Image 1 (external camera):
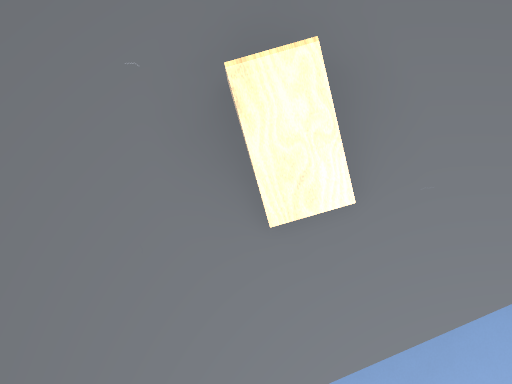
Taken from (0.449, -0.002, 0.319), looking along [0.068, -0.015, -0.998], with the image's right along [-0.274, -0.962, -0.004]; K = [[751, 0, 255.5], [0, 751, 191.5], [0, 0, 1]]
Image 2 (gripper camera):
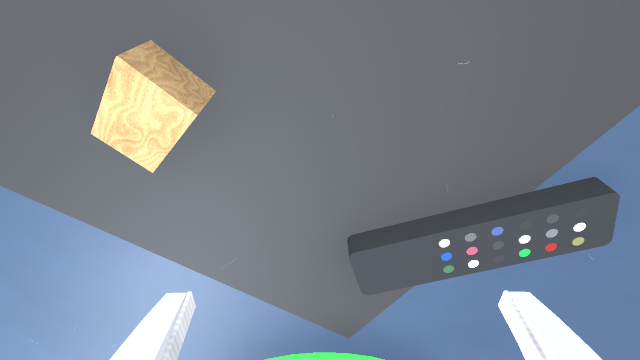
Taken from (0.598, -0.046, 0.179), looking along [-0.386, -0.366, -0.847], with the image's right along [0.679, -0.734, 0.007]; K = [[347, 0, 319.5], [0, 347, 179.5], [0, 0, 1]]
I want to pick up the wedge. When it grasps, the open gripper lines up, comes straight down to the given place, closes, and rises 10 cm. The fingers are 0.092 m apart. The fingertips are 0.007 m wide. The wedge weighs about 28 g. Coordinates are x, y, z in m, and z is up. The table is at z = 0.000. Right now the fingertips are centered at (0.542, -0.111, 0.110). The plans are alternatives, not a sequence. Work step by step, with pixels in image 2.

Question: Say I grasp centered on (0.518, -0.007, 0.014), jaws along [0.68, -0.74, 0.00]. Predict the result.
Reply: Open fingertips: (29, 45) and (235, 46)
Their height above the table: 0.014 m
Way in: clear.
The fingers overlap it by 0.019 m from their tips.
They only catch its edge, so the first finger pushes it aside.
Answer: A finger catches its edge, and pushes it aside.

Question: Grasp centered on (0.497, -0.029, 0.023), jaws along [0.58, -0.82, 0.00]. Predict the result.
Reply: Open fingertips: (46, 105) and (244, 128)
Their height above the table: 0.023 m
Way in: clear.
The fingers overlap it by 0.008 m from their tips.
They meet a corner or a slope.
That's too steep for friction to hold.
Answer: It slips out of the fingers as they lift.

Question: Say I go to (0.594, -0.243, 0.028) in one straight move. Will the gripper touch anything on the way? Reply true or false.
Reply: Path of the gripper's tip: (347, 298) to (560, 240)
Height above the table: 0.110 m to 0.028 m
Nothing is in the way.
Answer: false
